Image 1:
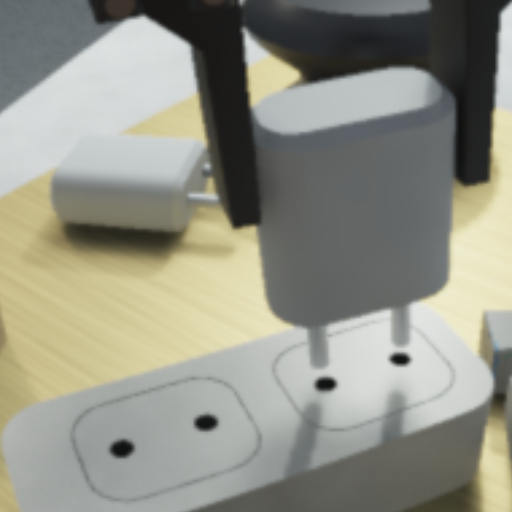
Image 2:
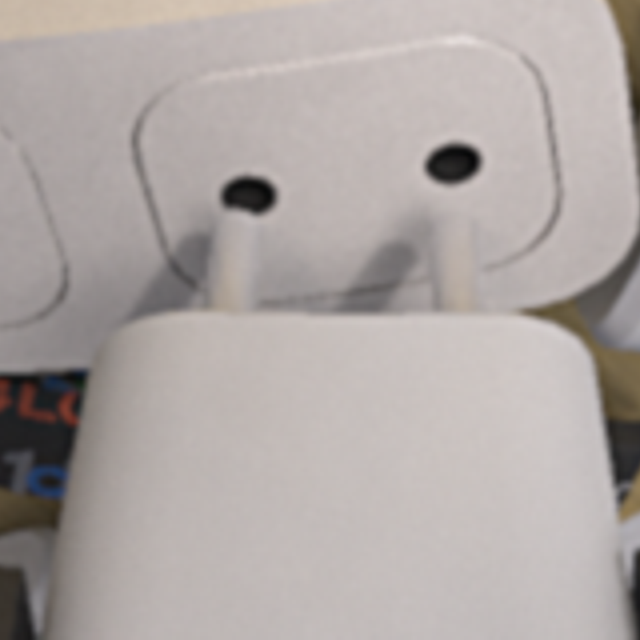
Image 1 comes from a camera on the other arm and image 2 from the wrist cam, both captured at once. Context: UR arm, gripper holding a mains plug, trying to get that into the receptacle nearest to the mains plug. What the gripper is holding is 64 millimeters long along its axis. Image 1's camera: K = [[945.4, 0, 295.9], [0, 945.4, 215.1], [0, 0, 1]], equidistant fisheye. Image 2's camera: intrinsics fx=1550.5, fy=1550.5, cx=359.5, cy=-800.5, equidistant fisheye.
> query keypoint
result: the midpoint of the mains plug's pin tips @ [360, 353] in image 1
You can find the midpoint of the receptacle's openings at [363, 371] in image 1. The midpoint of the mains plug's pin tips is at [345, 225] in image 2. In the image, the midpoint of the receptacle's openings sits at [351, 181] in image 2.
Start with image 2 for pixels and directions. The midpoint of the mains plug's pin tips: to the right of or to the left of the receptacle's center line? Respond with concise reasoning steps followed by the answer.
Tip at [345, 225], receptacle at [351, 181]
Gap along the axis ≈ 6.0 mm
Pushed straight in, it lands at [341, 184]
Its miss has a component of 10.1 px to the left
Scale that way ≈ 10.93 px/mm
Offset = 10.1 / 10.93 = 0.9 mm
Answer: Left
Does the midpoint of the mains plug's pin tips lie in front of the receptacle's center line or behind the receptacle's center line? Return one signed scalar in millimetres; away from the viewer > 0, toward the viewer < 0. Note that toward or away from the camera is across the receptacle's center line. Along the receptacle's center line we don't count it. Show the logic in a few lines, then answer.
Image 2: tip at [345, 225], receptacle at [351, 181]
Image 1: tip at [360, 353], receptacle at [363, 371]
Let g be the gap along the axis, d the offset away from image 2's camera, and s the offset to the right in image 2
s ≈ -0.9 mm
In image 2 it looks 4.1 mm out along the axis: 0.64 g + 0.77 d = 4.1
In image 1 it looks 4.1 mm out along the axis: 0.74 g - 0.61 d + 0.27 s = 4.1
Solving: g = 6.1 mm, d = 0.3 mm
Answer: +0.3
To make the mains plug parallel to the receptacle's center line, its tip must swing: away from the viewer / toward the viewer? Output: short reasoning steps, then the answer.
If it were straight, the mains plug would be seen about 42° from end-on
It's seen about 45° from end-on
Its rear end leans 45 - 42 = 3° away from the viewer, so its tip points toward the viewer
Answer: Away
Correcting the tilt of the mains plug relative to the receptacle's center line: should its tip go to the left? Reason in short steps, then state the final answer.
Tip at [345, 225]
30 mm back along its center line: [341, 481]
If it were straight, that would be at [370, 469]
The difference has a component of 30.4 px to the left
At about 13.69 px/mm, that's 30.4 / 13.69 = 2.2 mm
Its rear end leans asin(2.2 / 30) = 4° that way, so its tip points to the right
Answer: Yes
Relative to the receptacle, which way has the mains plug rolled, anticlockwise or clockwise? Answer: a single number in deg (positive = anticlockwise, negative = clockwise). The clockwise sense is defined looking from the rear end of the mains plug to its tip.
-9
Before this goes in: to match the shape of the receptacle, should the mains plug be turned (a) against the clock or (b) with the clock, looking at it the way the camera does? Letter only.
a
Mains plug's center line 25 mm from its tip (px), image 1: [357, 266]
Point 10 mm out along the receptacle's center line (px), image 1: [364, 337]
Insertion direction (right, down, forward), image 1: [0.02, 0.84, 0.54]
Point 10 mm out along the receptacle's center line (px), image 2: [358, 250]
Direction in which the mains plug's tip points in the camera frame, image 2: [0.00, -0.12, 0.99]
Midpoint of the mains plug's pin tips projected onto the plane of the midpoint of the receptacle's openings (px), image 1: [360, 373]
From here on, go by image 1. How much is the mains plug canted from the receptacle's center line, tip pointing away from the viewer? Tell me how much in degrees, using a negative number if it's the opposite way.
+4
